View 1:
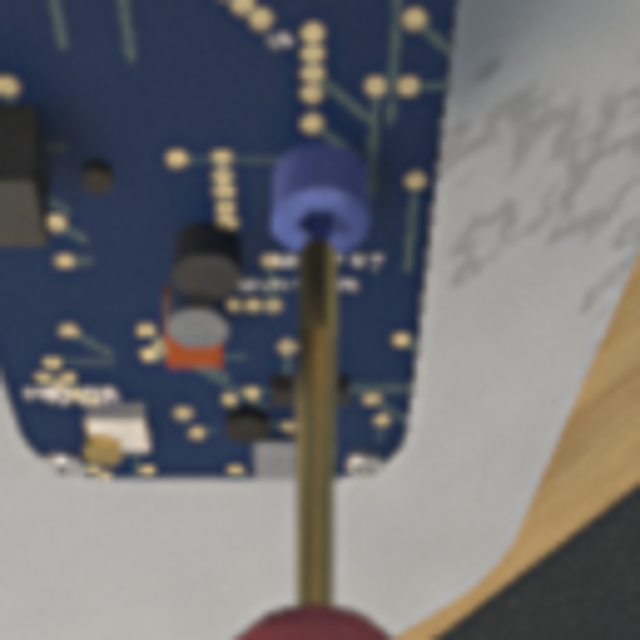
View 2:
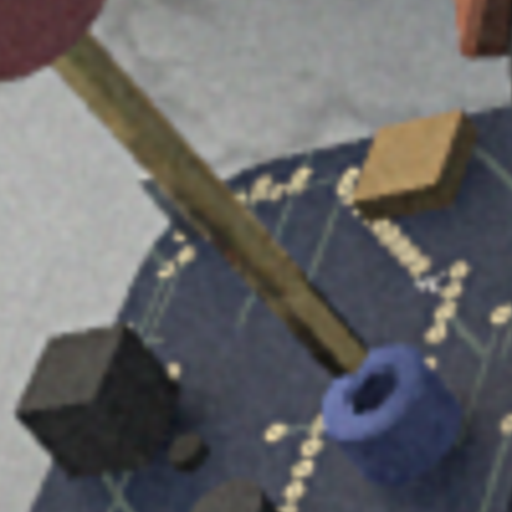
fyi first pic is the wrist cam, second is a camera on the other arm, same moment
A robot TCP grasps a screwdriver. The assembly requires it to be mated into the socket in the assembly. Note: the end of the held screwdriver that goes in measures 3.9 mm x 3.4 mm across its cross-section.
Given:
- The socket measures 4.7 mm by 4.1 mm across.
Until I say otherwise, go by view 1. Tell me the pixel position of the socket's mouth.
(320, 227)

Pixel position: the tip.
(317, 247)

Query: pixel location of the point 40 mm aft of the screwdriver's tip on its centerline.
(314, 622)

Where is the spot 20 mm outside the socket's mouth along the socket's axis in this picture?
(321, 402)

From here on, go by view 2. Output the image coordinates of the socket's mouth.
(371, 389)

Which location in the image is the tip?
(350, 361)

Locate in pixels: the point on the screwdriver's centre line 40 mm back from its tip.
(49, 25)

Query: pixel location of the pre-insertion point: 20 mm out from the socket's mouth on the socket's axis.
(232, 216)

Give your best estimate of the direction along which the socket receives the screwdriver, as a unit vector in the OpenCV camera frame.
[0.57, 0.73, 0.37]

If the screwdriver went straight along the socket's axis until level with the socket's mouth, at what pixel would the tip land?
(368, 384)

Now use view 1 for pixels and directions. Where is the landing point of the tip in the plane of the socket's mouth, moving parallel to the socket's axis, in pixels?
(317, 223)

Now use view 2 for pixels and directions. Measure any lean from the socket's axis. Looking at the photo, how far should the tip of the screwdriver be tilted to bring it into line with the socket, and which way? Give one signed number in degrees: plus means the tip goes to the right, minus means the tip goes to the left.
-3°

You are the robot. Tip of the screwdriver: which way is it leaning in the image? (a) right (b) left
a

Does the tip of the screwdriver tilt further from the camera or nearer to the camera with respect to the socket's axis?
further

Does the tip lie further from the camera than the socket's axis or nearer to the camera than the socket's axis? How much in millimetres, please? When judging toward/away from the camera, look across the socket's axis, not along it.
further, 1 mm

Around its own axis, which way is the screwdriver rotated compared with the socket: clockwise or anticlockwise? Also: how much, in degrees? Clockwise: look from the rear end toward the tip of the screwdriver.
Unclear from this view: somewhere between 24 degrees clockwise and 12 degrees anticlockwise. A closer look or another angle would help.
